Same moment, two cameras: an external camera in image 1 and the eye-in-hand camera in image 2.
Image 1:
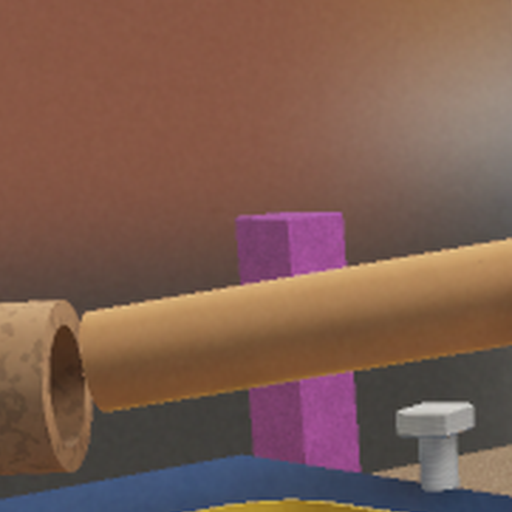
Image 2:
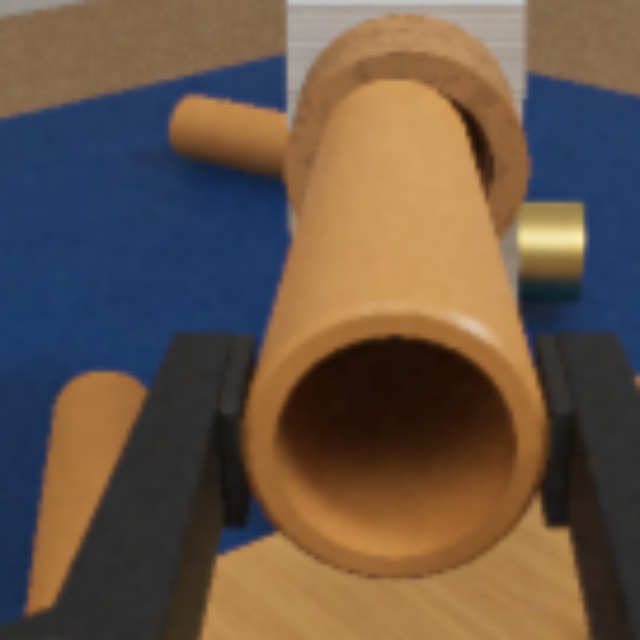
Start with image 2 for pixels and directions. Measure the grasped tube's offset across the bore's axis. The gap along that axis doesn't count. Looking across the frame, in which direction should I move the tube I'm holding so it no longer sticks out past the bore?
To the right.
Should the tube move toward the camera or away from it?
away
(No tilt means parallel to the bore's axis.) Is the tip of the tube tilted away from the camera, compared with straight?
Yes
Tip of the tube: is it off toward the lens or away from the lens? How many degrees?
Away from the lens, 6.6°
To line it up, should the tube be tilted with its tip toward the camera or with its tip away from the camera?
Tilt it 6.6° with its tip toward the camera.
